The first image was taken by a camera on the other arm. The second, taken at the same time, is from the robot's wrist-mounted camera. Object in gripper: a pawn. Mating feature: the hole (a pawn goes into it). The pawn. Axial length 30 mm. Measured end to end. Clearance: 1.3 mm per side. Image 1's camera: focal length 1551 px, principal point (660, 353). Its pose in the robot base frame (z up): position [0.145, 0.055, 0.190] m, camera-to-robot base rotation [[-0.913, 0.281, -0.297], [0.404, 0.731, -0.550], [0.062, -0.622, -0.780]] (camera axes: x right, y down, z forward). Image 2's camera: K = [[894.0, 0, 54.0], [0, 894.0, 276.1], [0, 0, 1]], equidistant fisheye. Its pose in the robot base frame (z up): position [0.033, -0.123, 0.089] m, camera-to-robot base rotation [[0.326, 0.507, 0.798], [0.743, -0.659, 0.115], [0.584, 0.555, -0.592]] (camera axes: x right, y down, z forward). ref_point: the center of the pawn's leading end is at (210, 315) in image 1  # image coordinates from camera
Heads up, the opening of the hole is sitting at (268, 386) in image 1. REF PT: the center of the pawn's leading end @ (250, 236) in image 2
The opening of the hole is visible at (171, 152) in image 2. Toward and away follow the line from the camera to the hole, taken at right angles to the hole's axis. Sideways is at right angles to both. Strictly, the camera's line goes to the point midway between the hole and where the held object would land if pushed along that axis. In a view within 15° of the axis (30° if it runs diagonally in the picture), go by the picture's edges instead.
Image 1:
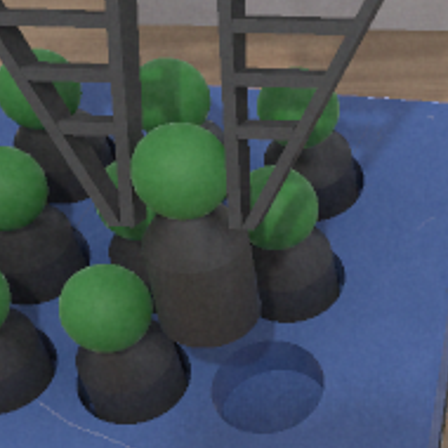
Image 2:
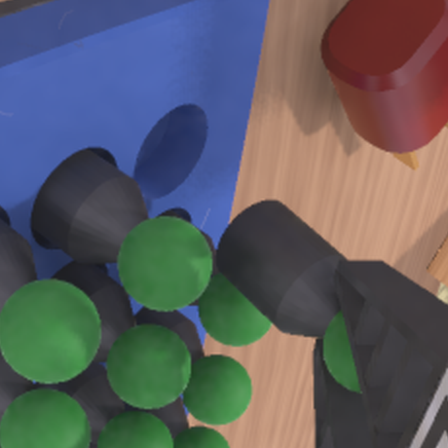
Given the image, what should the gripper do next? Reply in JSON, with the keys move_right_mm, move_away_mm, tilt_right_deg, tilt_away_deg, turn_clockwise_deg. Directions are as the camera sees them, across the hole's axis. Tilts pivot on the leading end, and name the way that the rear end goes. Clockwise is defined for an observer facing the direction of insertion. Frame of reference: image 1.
{"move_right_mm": 4.6, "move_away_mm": -2.3, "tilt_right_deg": -4, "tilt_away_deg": -10, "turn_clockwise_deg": 0}

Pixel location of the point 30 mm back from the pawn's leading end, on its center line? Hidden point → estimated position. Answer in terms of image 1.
(174, 133)

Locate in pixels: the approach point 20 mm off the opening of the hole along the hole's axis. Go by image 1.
(244, 303)

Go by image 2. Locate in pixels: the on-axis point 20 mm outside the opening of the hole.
(278, 220)

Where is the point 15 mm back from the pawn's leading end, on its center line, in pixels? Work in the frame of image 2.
(320, 301)

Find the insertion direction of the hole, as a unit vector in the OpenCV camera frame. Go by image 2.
[-0.65, -0.52, 0.55]

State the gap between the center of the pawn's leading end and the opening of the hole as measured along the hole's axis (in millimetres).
16.3 mm

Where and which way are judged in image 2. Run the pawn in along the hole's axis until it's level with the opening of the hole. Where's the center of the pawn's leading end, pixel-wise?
(167, 181)

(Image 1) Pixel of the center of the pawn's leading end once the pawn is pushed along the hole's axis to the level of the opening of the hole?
(231, 382)
